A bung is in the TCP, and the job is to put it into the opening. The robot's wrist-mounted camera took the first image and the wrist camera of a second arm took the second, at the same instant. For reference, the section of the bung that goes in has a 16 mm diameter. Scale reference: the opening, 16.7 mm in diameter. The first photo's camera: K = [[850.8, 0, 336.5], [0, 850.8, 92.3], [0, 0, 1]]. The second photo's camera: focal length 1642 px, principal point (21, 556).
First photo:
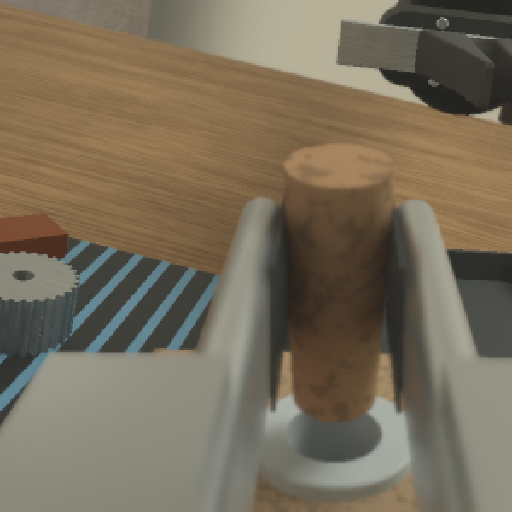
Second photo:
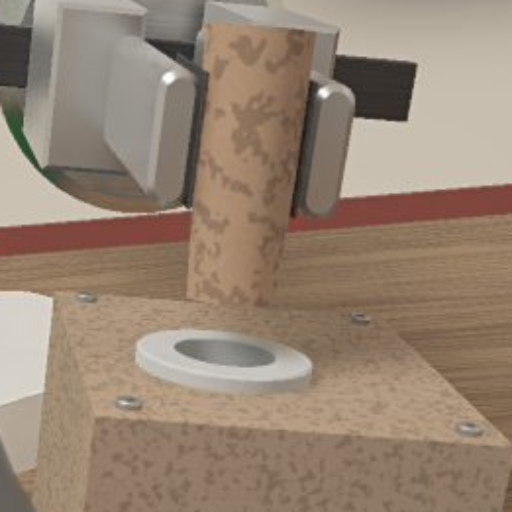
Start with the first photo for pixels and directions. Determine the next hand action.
Tilt the bung's tail end 6° to the far side, pivoting on its tip. Shift the bung 1.5 mm to the far side. Then guide it straight in.
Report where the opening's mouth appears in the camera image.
(333, 432)
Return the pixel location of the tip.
(334, 393)
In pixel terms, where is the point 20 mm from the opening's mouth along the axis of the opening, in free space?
(335, 326)
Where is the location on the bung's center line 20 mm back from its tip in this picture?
(336, 290)
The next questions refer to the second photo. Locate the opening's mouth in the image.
(224, 352)
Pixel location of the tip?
(230, 300)
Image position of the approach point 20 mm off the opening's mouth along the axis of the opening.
(242, 230)
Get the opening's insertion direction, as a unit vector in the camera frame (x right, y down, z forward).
[-0.10, 0.92, 0.38]
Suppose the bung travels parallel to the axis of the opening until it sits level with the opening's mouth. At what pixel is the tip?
(223, 350)
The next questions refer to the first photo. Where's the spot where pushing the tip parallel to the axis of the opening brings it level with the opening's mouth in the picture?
(333, 437)
